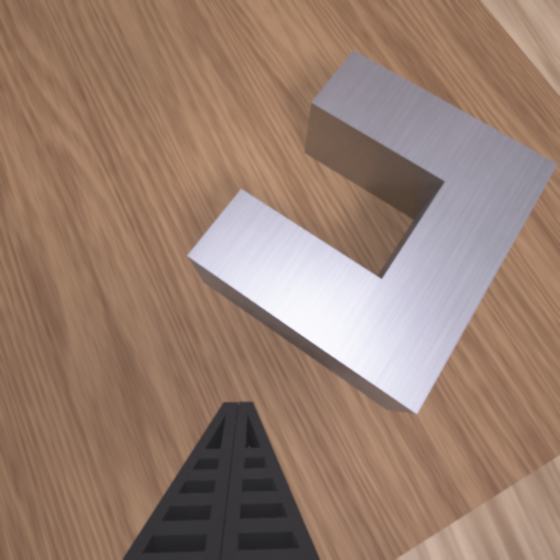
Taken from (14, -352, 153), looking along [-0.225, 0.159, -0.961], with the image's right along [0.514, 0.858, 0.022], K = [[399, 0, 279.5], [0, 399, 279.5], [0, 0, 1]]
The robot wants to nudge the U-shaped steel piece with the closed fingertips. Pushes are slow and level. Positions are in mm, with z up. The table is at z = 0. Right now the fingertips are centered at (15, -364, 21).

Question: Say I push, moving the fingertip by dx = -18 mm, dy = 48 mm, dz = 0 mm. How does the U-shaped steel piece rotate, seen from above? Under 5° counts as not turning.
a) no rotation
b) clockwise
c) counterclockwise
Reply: a
